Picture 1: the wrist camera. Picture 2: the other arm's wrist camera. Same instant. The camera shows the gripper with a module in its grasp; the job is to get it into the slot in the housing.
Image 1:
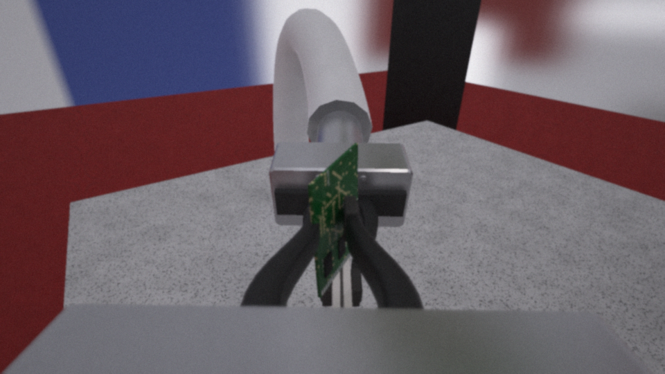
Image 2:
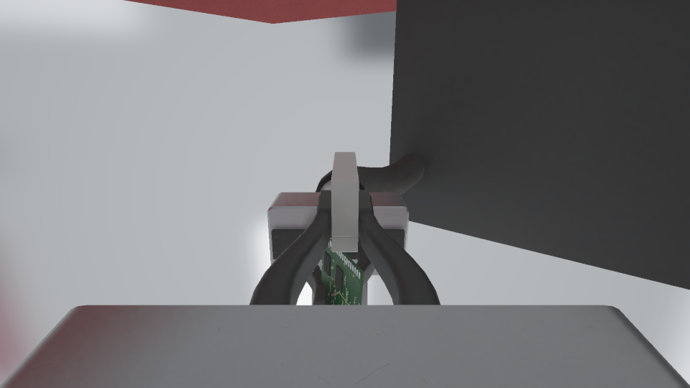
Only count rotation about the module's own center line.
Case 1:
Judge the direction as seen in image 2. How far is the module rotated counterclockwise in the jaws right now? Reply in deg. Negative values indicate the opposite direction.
29
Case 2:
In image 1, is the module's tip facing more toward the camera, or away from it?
away
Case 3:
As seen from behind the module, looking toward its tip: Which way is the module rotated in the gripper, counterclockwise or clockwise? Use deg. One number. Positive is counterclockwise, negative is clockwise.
-29
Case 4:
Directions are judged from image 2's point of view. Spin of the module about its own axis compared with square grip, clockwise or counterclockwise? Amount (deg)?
counterclockwise, 29 degrees
